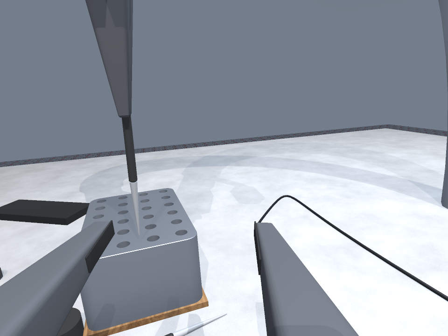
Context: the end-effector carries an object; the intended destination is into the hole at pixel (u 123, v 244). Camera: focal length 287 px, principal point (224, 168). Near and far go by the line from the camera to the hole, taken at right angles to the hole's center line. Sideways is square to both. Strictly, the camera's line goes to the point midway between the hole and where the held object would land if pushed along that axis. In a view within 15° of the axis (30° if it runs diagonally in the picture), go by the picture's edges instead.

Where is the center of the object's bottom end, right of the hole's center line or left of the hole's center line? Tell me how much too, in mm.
13.3 mm right

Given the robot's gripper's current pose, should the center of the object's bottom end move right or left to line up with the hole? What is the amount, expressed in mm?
13.3 mm left

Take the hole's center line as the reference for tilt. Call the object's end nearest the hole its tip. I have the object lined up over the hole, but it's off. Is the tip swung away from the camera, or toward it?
Away from the camera.

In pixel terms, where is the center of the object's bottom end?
(139, 234)

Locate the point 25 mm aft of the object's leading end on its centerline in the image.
(136, 207)

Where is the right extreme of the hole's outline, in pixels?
(130, 243)

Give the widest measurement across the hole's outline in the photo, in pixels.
14

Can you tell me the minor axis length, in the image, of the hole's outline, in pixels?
6

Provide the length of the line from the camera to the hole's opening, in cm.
25.9 cm

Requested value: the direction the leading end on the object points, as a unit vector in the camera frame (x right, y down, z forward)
[0.00, 0.95, 0.32]

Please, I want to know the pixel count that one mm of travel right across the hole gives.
1.3

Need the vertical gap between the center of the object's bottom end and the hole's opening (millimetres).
6.8

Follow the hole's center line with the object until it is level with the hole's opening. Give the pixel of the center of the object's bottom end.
(140, 242)

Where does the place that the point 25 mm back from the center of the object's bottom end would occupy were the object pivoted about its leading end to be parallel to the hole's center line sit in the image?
(135, 206)
